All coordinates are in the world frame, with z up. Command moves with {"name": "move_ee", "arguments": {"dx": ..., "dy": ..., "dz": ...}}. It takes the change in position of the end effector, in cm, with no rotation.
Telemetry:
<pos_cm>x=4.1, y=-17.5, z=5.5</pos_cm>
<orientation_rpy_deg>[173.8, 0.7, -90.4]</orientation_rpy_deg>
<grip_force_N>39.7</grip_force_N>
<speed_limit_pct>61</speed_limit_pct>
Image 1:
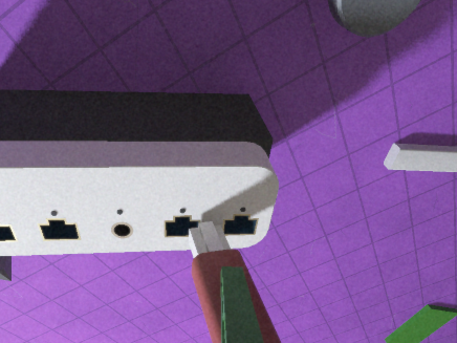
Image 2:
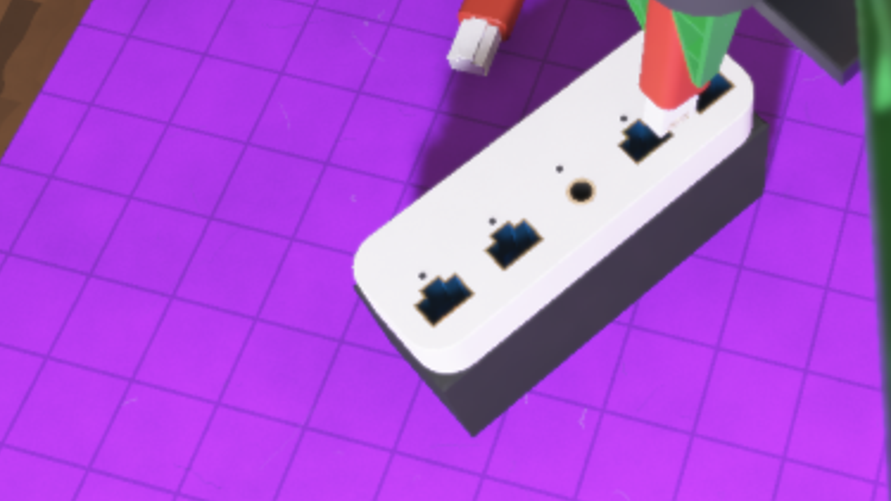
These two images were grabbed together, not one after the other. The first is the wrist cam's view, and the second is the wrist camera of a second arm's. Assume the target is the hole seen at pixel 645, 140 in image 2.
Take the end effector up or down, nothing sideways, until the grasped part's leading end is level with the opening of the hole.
{"name": "move_ee", "arguments": {"dx": 0.0, "dy": 0.0, "dz": -0.3}}
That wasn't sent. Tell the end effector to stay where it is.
{"name": "move_ee", "arguments": {"dx": 0.0, "dy": 0.0, "dz": 0.0}}
